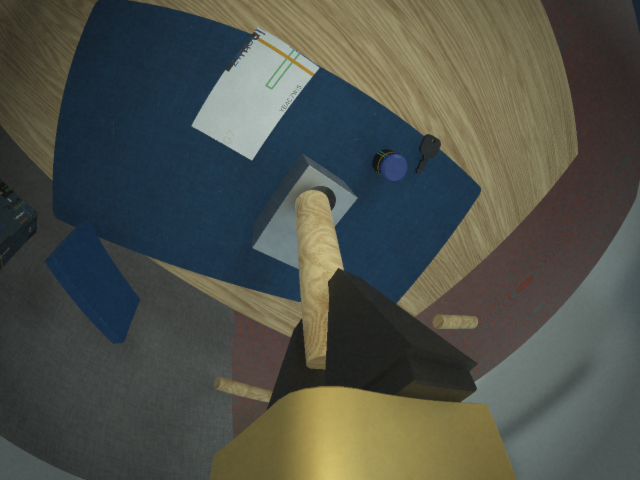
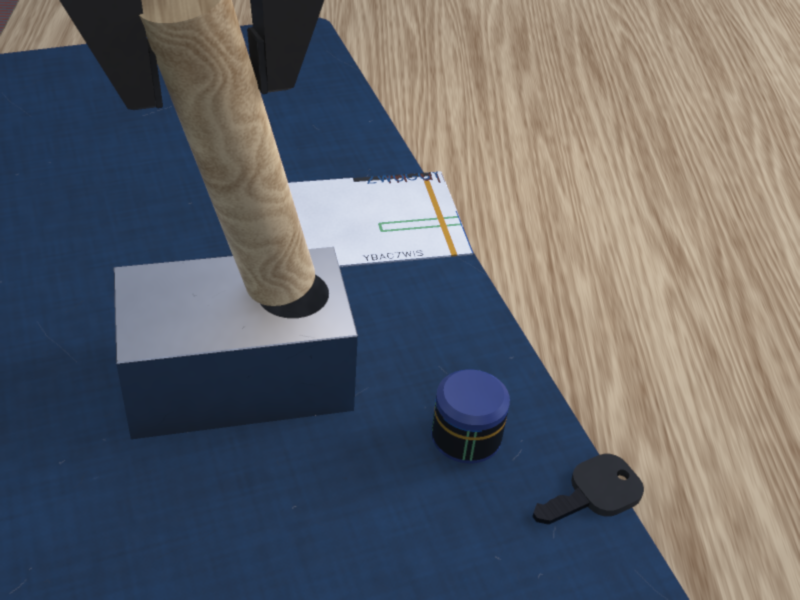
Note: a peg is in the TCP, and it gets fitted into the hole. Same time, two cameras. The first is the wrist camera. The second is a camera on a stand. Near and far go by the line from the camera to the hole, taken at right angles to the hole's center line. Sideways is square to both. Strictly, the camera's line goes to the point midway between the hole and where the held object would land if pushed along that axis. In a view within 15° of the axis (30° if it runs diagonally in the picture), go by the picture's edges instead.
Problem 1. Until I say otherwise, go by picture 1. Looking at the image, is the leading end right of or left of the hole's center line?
left
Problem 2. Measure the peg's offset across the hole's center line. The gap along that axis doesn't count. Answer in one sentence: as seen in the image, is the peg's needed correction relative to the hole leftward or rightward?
Its needed correction is rightward.
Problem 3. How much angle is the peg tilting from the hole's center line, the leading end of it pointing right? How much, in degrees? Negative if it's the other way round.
9
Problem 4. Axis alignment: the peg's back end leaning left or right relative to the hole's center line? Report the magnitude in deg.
9° left
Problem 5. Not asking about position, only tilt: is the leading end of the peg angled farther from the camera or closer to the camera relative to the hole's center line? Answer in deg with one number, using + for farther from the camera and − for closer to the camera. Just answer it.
-10
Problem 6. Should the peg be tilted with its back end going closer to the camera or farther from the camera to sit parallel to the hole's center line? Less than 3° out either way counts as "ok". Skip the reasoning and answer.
closer
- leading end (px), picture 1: (312, 204)
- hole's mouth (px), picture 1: (319, 201)
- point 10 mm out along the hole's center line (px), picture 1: (322, 208)
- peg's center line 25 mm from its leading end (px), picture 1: (315, 229)
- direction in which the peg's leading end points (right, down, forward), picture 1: [-0.11, -0.71, 0.70]
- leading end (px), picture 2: (280, 278)
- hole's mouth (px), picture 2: (293, 293)
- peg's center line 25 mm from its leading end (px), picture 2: (261, 224)
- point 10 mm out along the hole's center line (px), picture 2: (292, 270)
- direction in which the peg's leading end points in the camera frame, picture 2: [0.14, 0.64, 0.75]
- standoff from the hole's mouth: 2.7 mm
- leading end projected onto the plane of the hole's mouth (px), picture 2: (280, 284)
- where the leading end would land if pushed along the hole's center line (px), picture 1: (311, 202)
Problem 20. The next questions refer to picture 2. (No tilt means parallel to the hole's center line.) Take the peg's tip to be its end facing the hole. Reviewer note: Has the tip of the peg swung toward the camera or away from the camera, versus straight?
The tip has swung 5° away from the camera.
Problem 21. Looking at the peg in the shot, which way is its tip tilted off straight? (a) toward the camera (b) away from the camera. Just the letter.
b
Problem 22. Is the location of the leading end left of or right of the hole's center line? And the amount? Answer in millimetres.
4.0 mm left
